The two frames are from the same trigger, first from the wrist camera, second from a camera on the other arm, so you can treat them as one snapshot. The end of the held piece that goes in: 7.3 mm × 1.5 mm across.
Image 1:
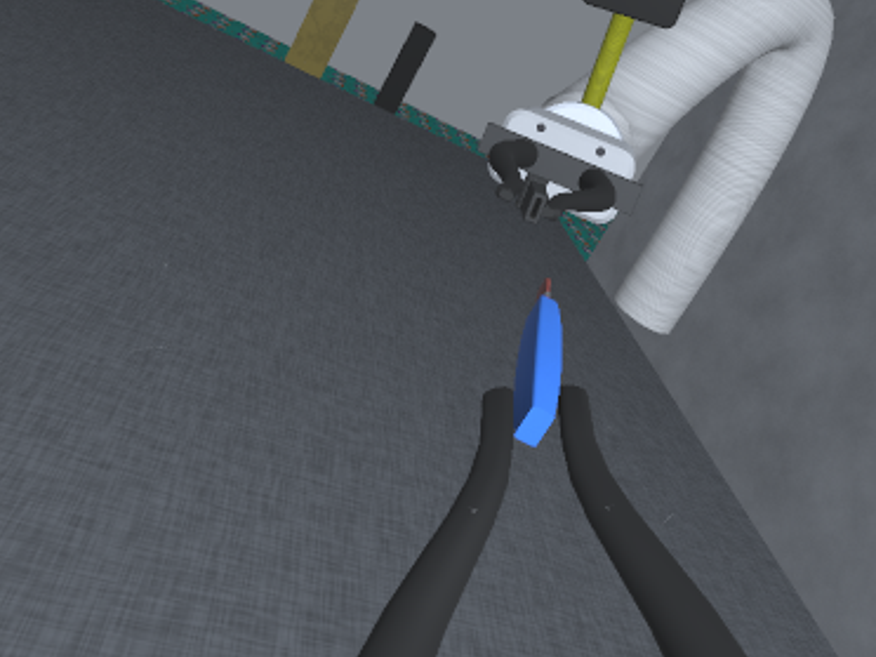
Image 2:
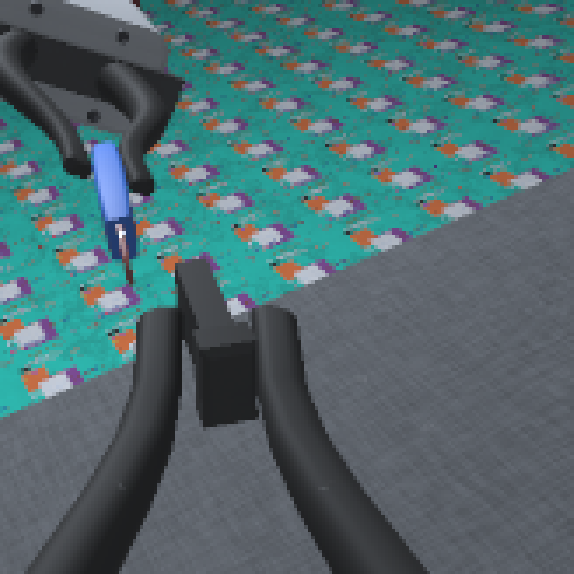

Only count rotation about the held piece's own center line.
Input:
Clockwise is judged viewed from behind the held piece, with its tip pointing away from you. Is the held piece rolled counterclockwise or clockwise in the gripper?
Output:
Clockwise

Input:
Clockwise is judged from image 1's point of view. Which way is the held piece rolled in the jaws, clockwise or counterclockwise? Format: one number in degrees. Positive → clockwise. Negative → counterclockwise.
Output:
30
